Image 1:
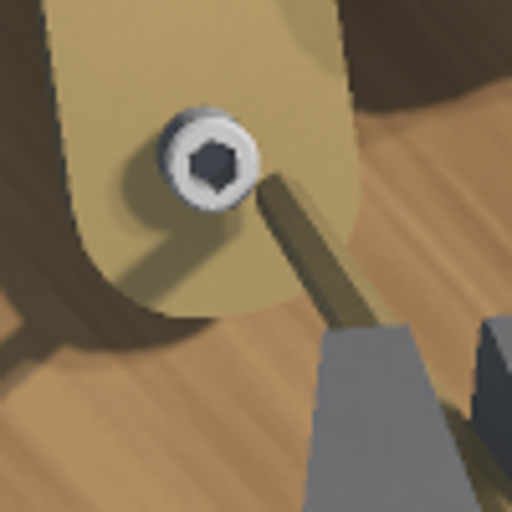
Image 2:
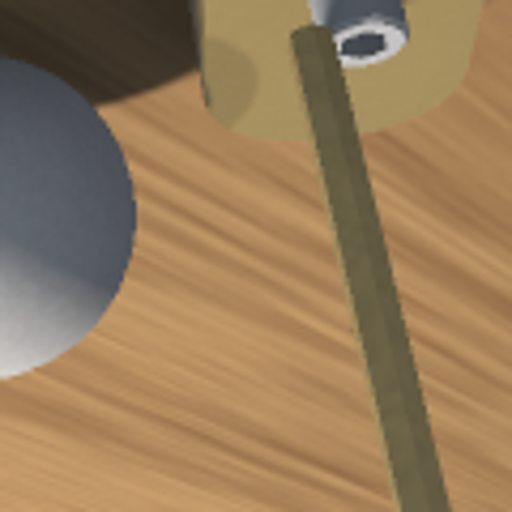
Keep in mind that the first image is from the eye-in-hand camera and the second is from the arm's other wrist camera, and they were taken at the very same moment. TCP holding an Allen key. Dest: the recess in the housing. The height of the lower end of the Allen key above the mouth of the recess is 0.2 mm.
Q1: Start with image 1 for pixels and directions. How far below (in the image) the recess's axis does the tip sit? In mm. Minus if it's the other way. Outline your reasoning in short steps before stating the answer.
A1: Tip at (278,195), recess at (213,166)
Gap along the axis ≈ 0.2 mm
Pushed straight in, it lands at (277,194)
Its miss has a component of 28.6 px down in the image
Scale that way ≈ 14.98 px/mm
Offset = 28.6 / 14.98 = 1.9 mm
Final answer: 1.9
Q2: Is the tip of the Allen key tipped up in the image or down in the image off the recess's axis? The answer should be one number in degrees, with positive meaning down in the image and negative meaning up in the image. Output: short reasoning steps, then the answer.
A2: Tip at (278,195)
20 mm back along its center line: (331,276)
If it were straight, that would be at (347,273)
The difference has a component of 2.9 px down in the image
At about 17.12 px/mm, that's 2.9 / 17.12 = 0.2 mm
Its back end leans asin(0.2 / 20) = 1° that way, so its tip points up in the image
Final answer: -1
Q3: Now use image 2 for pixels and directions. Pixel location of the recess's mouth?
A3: (364,45)
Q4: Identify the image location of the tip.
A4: (309,35)
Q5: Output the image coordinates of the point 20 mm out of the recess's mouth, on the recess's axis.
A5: (415,308)
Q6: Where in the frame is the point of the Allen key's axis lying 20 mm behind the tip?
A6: (372,300)
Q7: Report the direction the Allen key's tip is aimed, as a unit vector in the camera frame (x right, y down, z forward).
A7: [-0.13, -0.84, 0.52]
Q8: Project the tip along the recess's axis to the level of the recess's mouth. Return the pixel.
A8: (308,32)
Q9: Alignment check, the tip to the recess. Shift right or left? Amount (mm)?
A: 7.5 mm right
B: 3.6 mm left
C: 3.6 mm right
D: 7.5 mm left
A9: C
